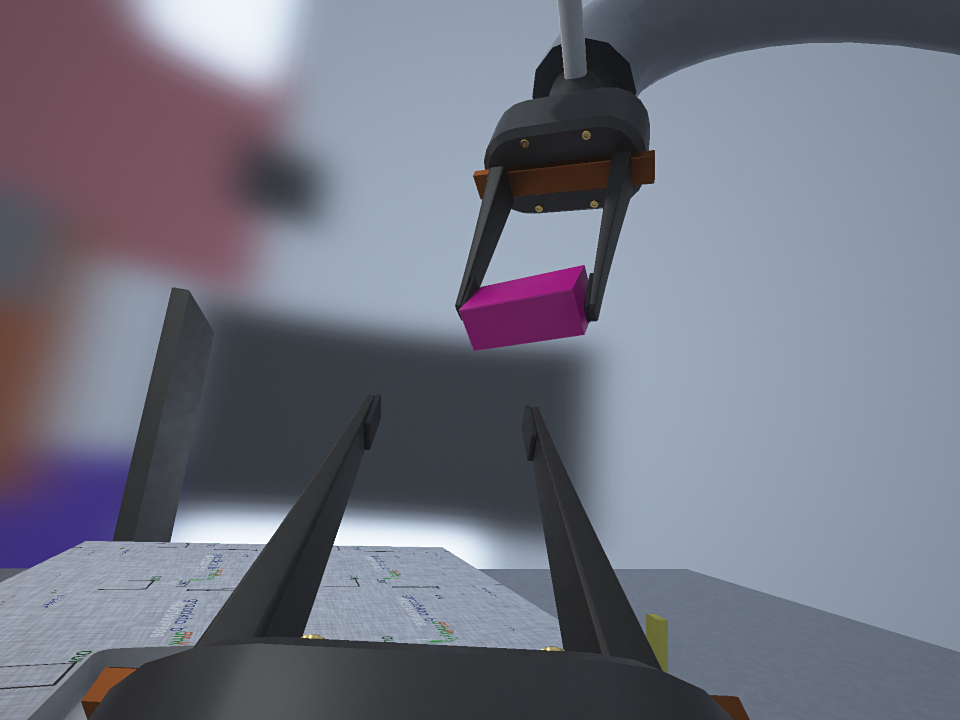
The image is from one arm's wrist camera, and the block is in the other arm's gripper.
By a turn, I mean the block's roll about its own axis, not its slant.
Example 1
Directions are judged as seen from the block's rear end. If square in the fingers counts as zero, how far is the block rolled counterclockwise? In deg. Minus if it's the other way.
-10.4
